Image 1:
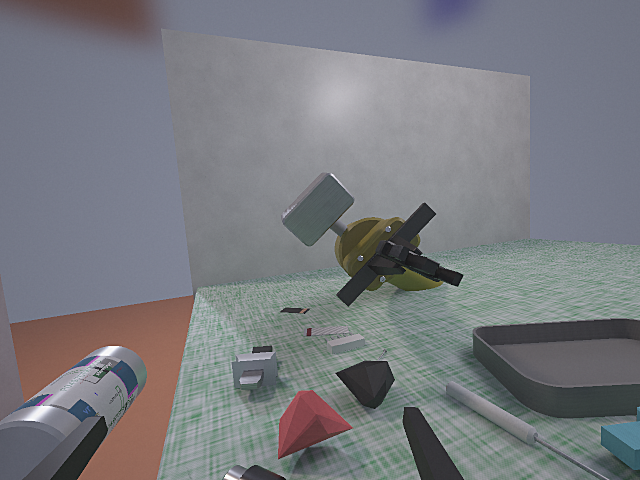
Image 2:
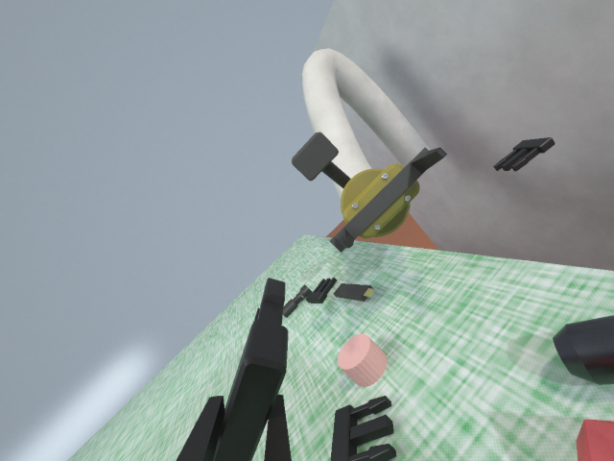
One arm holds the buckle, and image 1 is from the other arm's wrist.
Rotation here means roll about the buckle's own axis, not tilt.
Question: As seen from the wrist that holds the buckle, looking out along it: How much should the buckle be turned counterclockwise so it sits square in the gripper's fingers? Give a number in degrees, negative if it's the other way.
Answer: 18
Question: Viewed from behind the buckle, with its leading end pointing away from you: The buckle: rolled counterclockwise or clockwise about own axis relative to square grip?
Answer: Clockwise
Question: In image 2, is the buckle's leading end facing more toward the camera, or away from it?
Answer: Away
